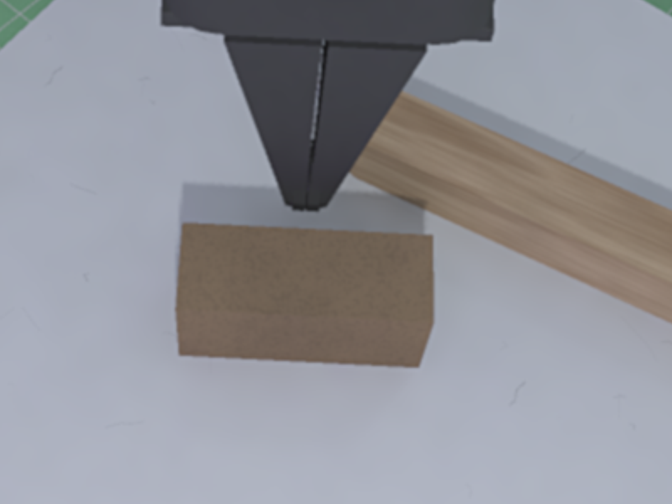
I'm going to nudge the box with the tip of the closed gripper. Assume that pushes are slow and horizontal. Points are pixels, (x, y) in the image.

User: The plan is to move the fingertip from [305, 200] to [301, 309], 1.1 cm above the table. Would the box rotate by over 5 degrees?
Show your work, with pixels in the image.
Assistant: In the image, it goes mostly down.
The center of mass is at [303, 296]. Projected to the push's height, it's at [301, 306].
The push's line passes through the center of mass.
Pushing down, through the center of mass, slides it with almost no turn.
Answer: No
